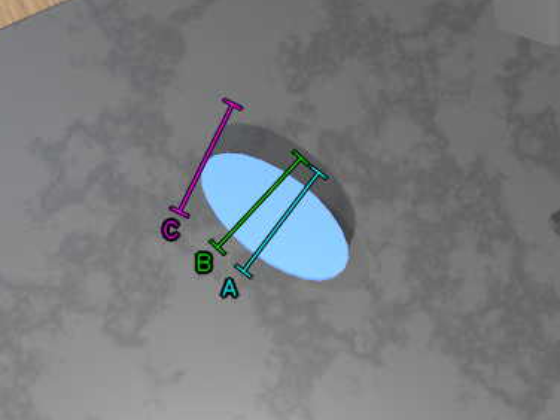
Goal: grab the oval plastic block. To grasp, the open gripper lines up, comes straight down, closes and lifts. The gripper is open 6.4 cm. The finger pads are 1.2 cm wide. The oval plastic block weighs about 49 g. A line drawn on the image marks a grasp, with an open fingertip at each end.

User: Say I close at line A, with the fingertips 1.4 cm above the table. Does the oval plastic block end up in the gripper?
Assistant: Yes.
